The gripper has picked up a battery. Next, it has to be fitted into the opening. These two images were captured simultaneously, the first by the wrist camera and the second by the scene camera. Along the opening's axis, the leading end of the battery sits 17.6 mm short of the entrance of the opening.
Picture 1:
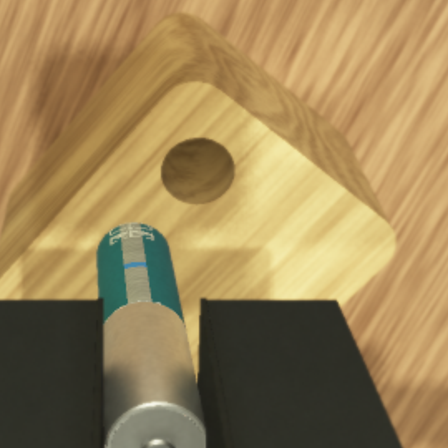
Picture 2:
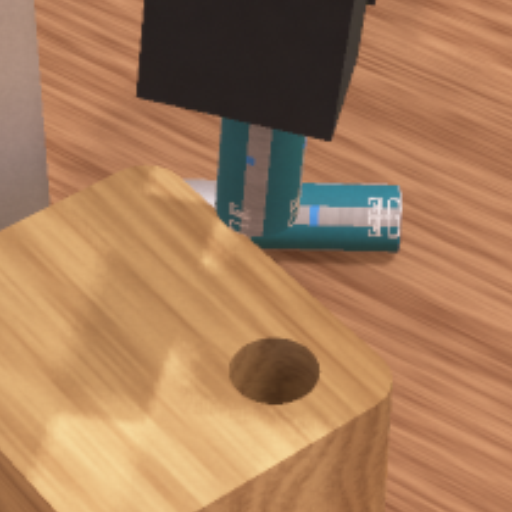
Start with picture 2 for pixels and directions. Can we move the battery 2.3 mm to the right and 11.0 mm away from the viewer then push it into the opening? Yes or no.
No. That move goes the wrong way. Tilt the battery's rear end 4° to the left and 3° away from the viewer, pivoting on its tip. Move the battery 2.3 mm to the right and 11.0 mm toward the viewer. Then slide it straight in.

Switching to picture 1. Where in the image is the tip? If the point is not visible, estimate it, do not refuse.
(133,255)

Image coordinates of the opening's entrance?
(197,171)

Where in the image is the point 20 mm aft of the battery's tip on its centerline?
(142,327)

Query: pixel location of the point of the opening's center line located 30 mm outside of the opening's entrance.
(215,273)

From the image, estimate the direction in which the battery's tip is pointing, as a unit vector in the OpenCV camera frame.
[-0.03, -0.34, 0.94]

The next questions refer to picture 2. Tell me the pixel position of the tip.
(256,208)

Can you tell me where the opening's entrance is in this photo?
(274,370)

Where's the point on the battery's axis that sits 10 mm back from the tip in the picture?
(262,151)

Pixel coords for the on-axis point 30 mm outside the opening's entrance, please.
(275,195)

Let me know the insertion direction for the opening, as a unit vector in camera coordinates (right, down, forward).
[0.00, 0.75, 0.66]

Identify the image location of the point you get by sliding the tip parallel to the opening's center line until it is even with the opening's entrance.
(256,308)

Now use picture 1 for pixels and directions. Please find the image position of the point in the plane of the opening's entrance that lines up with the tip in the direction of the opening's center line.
(131,198)
